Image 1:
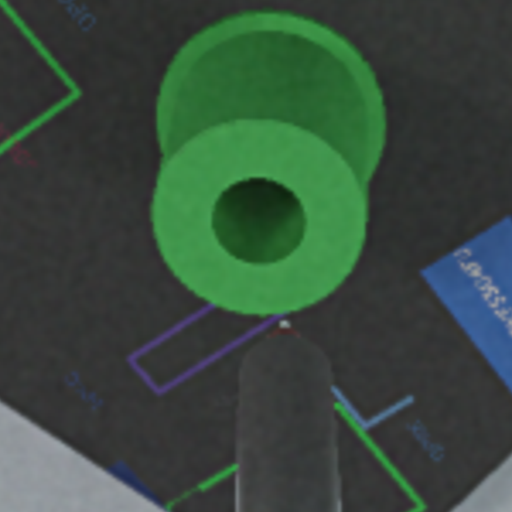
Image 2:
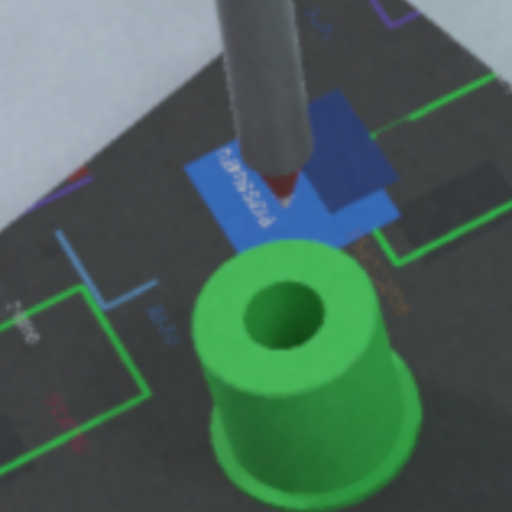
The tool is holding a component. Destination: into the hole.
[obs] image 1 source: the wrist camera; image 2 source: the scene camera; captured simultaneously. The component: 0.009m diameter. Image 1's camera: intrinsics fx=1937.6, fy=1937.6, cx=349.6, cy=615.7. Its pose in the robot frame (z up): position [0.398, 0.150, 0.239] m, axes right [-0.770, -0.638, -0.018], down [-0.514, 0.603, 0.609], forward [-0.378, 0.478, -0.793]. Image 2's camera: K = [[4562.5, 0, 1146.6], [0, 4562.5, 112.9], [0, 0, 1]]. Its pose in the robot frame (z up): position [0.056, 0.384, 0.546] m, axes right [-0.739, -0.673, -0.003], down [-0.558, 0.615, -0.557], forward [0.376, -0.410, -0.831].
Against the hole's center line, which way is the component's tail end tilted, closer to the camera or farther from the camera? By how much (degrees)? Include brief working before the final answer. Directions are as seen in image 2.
Leading end at (285, 204)
30 mm back along its center line: (261, 55)
If it were straight, that would be at (245, 69)
The difference has a component of 9.8 px farther from the camera
At about 6.76 px/mm, that's 9.8 / 6.76 = 1.4 mm
Its tail end leans asin(1.4 / 30) = 3° that way, so its leading end points closer to the camera
Answer: 3° farther
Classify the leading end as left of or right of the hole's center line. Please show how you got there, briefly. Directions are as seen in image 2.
Leading end at (285, 204), hole at (284, 315)
Gap along the axis ≈ 25.3 mm
Pushed straight in, it lands at (316, 310)
Its miss has a component of 32.2 px right
Scale that way ≈ 7.85 px/mm
Offset = 32.2 / 7.85 = 4.1 mm
Answer: Right
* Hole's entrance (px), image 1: (258, 221)
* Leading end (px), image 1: (284, 325)
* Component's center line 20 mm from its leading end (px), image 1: (286, 417)
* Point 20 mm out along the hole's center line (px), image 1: (248, 308)
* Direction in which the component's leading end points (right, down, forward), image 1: [-0.04, -0.55, 0.84]
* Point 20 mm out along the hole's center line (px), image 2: (259, 233)
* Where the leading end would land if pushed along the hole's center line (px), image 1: (294, 213)
